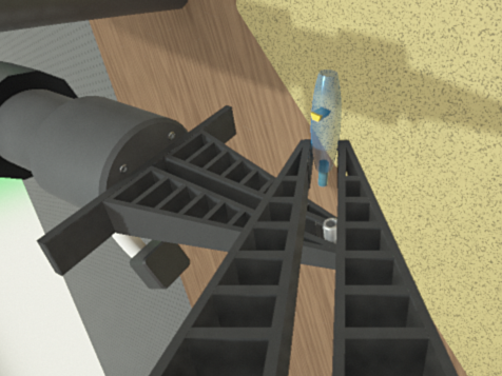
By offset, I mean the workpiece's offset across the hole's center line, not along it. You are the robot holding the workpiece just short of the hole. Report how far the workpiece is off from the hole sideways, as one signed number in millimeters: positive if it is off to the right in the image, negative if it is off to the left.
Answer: -1.8 mm
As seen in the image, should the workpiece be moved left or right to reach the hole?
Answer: Right
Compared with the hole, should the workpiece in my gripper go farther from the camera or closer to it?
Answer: It should go closer to the camera.
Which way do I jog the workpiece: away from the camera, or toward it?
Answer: toward
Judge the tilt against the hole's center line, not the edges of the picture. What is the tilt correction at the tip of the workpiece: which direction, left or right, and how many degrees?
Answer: Right, 7°
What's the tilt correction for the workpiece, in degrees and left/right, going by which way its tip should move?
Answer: 7° right
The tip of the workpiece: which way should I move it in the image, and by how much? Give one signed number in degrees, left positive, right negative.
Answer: -7°
